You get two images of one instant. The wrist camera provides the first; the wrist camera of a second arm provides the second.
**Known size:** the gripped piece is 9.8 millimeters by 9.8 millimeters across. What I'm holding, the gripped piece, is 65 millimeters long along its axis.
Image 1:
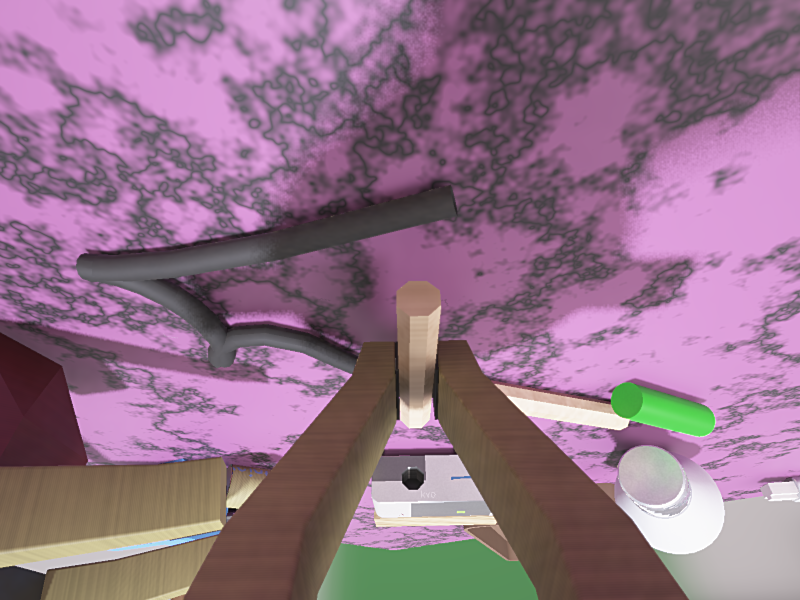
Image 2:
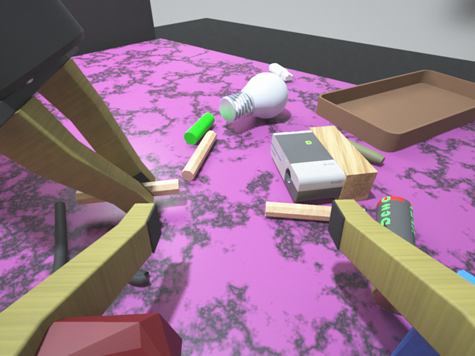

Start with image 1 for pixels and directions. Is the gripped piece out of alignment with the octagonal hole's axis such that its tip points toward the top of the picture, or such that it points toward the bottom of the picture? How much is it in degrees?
0°

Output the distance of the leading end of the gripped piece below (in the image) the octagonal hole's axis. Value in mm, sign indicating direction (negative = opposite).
-0.1
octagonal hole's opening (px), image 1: [412, 478]
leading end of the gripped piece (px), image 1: [414, 414]
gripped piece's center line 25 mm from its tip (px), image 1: [415, 380]
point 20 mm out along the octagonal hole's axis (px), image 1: [413, 466]
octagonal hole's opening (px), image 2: [288, 175]
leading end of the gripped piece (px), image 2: [179, 186]
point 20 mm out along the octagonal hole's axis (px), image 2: [261, 177]
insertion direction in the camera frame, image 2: [0.98, -0.10, 0.15]
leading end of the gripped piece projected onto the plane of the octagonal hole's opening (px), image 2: [288, 175]
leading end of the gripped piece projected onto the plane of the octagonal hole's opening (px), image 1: [412, 477]
